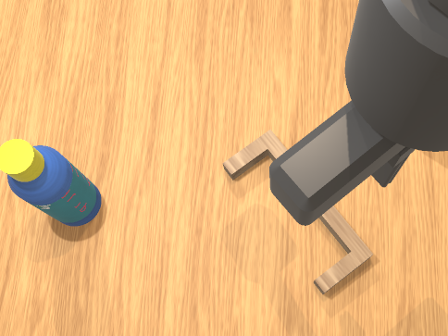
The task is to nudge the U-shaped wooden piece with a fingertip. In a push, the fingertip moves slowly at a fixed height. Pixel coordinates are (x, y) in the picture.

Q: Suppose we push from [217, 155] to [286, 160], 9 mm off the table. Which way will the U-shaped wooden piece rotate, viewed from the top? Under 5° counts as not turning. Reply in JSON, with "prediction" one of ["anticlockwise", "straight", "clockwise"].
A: {"prediction": "clockwise"}

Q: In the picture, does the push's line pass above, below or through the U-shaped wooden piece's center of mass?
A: Above it

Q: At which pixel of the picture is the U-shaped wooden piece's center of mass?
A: [305, 203]
